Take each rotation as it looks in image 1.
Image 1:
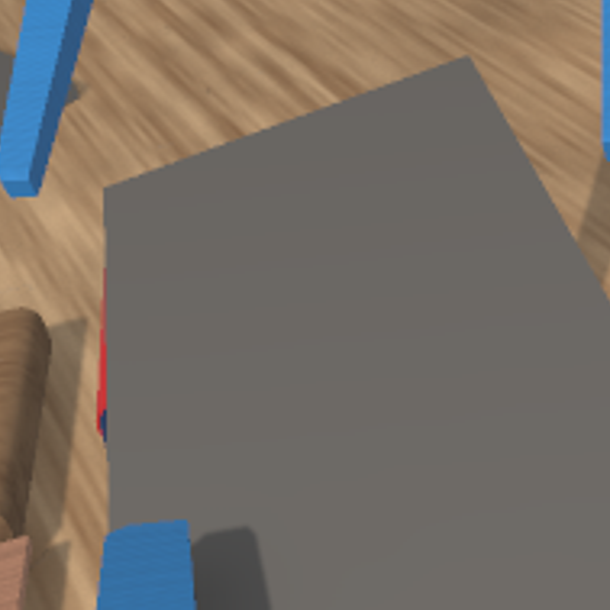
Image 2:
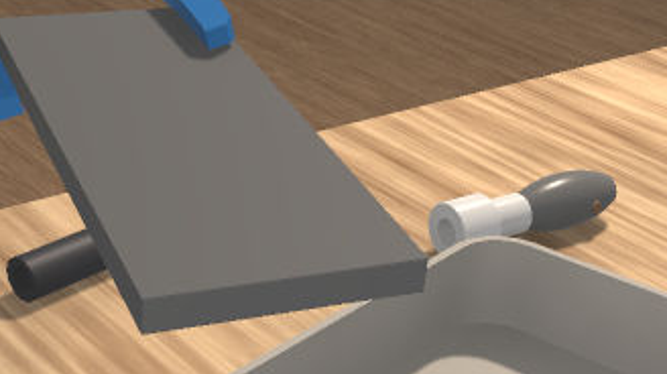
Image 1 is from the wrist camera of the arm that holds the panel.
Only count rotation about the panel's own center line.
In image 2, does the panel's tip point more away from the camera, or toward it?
Toward
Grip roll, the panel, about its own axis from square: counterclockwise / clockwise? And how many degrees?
15.2 deg counterclockwise
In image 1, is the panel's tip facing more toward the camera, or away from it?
Away
